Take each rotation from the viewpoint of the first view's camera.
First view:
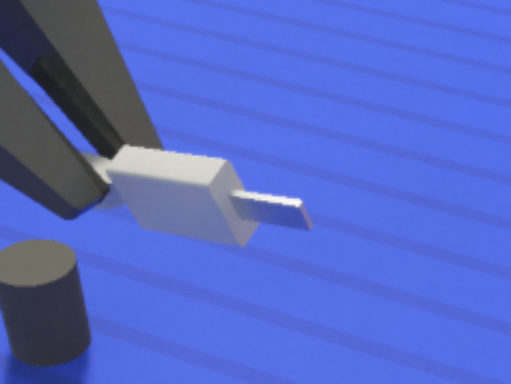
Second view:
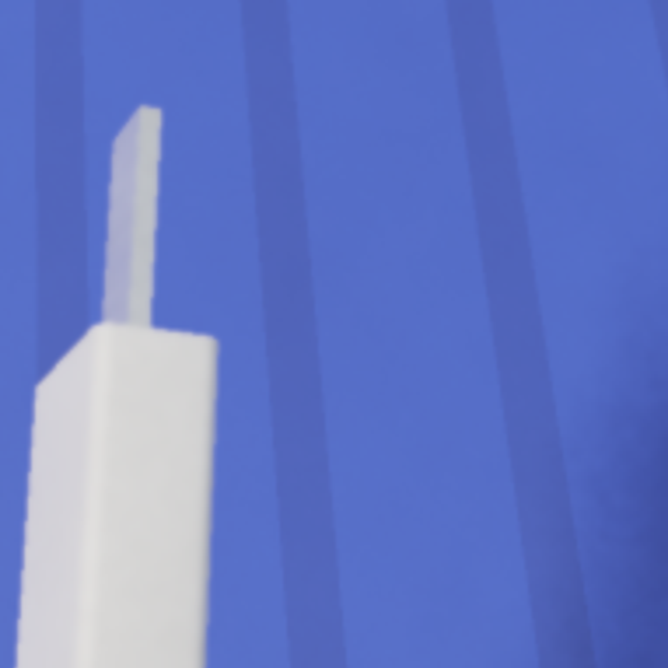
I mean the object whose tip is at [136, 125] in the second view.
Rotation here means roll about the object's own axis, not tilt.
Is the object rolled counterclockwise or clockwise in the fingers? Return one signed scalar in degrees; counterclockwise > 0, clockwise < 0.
19

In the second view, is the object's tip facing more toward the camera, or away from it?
away

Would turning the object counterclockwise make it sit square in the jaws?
no
